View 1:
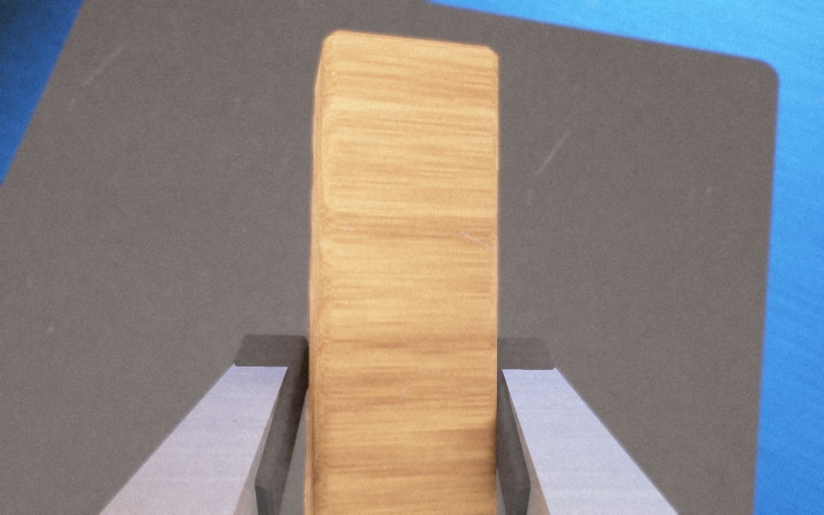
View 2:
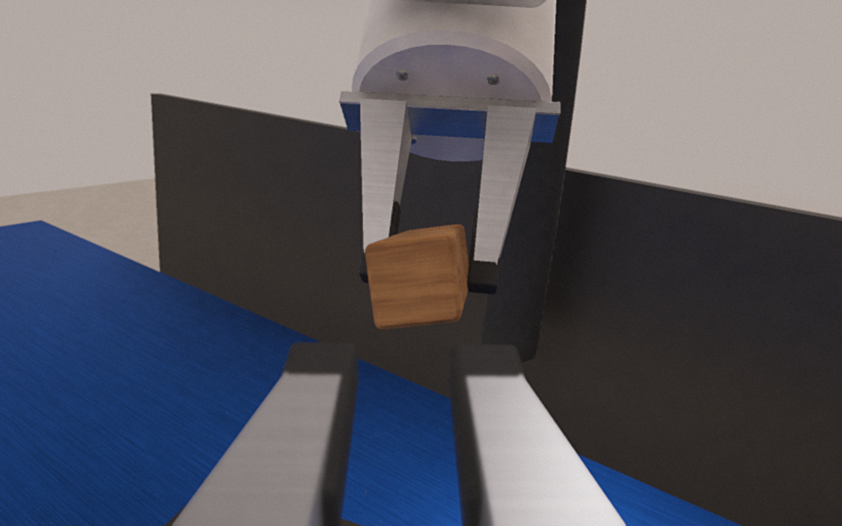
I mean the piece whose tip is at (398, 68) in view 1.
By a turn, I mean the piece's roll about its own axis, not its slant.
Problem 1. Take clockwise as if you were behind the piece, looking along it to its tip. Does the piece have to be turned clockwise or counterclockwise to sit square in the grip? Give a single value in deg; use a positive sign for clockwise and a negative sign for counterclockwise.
-12
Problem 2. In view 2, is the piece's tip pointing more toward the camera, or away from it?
toward
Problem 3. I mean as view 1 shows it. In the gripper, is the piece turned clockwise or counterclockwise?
clockwise
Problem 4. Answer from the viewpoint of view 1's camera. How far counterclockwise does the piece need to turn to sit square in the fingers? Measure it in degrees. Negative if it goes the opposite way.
+12
